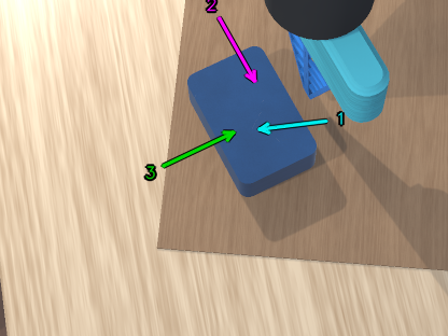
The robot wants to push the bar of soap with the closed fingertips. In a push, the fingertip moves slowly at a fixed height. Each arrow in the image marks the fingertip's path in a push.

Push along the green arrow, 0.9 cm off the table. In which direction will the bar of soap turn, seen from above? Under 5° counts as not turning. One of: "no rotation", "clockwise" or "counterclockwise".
no rotation
